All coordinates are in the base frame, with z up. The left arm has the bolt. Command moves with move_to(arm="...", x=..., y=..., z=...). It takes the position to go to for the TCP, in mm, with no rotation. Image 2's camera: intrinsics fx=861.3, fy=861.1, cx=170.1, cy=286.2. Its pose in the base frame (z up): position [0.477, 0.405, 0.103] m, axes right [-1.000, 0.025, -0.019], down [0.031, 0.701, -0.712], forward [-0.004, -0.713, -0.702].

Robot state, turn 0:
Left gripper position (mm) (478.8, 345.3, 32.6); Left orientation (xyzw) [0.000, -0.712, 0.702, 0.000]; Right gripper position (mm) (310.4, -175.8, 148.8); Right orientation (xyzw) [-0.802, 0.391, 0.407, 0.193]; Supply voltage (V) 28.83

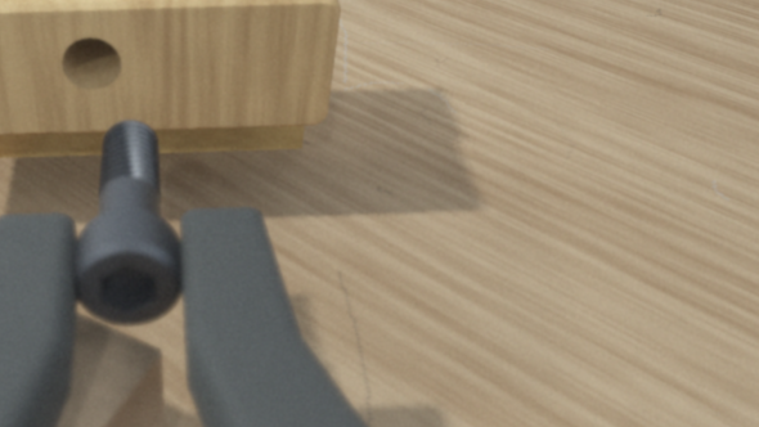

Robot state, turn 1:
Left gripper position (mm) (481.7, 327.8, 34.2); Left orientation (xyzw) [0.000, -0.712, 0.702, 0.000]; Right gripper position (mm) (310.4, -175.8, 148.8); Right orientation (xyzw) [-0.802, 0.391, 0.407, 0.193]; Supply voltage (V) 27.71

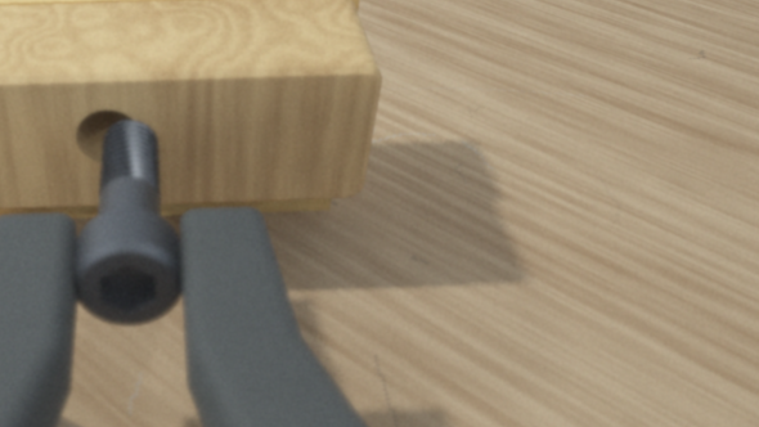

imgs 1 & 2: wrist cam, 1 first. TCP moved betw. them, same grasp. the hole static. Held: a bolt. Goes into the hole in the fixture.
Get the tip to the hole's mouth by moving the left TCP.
move_to(arm="left", x=484.9, y=325.5, z=33.8)
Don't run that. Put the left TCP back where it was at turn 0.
move_to(arm="left", x=478.8, y=345.3, z=32.6)
